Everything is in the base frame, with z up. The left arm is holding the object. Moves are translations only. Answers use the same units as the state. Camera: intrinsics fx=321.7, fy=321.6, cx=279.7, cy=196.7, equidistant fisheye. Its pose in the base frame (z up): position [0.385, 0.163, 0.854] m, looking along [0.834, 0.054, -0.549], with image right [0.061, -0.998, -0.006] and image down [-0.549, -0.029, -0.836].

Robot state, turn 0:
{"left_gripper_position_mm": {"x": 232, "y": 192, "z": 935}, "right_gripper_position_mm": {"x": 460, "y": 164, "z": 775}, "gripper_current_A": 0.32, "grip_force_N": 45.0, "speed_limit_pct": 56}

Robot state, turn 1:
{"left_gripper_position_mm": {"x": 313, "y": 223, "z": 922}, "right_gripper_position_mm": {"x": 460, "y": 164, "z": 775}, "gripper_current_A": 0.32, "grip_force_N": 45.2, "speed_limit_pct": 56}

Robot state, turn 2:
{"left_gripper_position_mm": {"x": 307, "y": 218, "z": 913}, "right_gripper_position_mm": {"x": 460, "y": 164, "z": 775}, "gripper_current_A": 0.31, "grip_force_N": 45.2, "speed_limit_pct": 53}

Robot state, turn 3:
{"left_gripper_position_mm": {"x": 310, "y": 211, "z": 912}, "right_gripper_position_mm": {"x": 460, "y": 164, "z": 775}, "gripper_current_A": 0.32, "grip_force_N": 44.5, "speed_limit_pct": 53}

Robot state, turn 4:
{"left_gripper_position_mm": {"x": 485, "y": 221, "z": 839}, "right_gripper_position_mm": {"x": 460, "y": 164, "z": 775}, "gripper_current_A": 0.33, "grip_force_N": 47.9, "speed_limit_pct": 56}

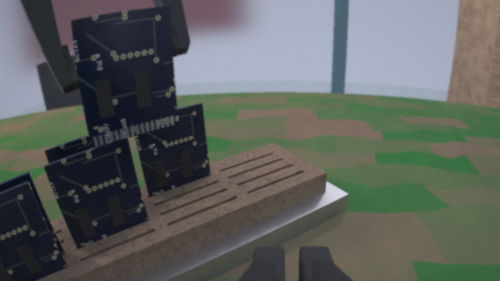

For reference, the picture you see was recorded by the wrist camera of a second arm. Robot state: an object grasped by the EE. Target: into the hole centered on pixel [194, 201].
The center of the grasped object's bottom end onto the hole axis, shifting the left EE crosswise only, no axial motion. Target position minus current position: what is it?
{"x": 18, "y": -12, "z": 0}

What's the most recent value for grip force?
47.9 N
